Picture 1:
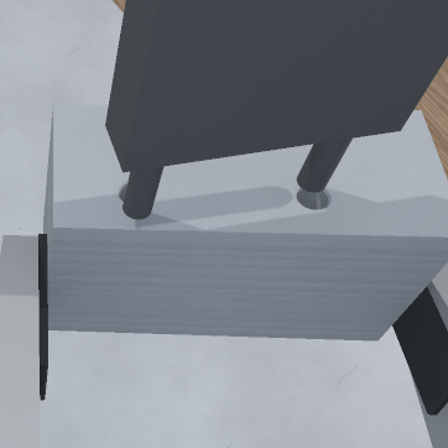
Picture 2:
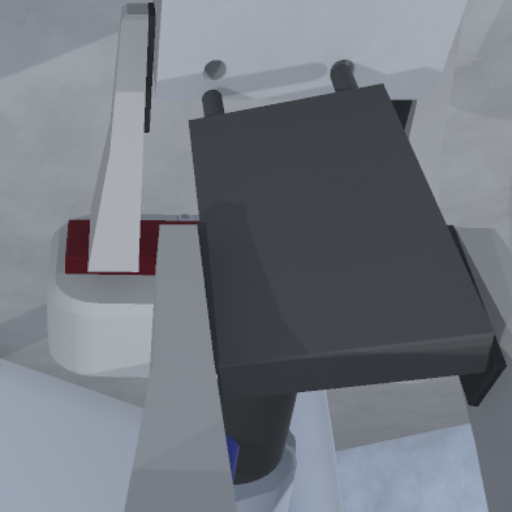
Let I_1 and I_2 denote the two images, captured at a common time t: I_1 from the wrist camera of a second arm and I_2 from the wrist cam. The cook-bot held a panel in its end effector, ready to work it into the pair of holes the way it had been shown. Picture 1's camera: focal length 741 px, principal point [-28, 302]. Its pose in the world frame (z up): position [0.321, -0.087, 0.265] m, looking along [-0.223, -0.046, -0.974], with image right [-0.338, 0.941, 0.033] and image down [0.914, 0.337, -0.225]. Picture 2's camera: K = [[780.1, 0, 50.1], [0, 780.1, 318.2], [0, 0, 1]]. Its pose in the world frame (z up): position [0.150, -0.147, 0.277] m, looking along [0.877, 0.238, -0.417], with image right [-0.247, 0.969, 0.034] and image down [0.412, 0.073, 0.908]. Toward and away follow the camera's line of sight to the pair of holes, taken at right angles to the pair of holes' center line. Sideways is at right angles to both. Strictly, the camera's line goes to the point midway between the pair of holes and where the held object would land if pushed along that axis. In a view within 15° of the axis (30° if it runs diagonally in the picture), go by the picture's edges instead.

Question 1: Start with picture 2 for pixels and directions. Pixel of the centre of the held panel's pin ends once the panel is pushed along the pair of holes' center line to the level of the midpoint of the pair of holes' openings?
[273, 80]

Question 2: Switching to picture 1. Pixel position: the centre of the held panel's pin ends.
[223, 197]

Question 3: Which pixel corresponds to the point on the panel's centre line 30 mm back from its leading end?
[288, 32]

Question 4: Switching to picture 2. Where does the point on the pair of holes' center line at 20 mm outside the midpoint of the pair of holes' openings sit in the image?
[291, 120]

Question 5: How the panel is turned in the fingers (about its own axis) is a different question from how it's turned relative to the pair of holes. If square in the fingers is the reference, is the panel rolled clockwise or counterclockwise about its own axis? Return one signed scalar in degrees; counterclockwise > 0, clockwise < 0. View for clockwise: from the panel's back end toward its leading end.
13

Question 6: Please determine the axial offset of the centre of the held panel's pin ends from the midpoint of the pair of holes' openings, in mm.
2 mm

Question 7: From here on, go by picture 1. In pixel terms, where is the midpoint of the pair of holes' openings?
[223, 194]

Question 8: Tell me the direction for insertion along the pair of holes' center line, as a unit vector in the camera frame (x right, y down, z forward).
[0.03, 0.53, 0.85]

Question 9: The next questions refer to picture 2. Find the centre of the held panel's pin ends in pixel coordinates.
[274, 84]

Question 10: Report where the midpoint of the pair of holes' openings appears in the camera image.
[278, 70]

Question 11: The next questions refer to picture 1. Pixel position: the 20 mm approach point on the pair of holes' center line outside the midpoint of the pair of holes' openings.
[261, 96]

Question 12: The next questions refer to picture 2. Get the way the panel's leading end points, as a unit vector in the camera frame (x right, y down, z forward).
[0.06, -0.73, 0.69]

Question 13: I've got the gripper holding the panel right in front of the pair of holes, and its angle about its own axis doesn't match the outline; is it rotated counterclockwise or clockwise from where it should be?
It's rotated 13° counterclockwise from where it should be.

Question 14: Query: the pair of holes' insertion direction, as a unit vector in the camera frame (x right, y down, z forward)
[0.06, -0.73, 0.69]

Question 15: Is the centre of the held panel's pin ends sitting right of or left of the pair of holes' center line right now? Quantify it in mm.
left, 1 mm

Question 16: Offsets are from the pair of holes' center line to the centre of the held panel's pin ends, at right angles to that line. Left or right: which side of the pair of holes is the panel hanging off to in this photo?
left

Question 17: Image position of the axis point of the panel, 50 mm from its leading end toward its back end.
[313, 231]

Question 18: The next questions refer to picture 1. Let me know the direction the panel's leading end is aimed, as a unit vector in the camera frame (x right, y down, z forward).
[0.03, 0.53, 0.85]

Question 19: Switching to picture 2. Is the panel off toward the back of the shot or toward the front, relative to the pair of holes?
Toward the back

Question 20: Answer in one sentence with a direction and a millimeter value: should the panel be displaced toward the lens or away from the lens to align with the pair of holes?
It should be displaced 2 mm toward the lens.

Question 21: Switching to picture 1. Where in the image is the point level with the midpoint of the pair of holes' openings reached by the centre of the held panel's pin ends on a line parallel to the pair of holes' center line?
[220, 205]
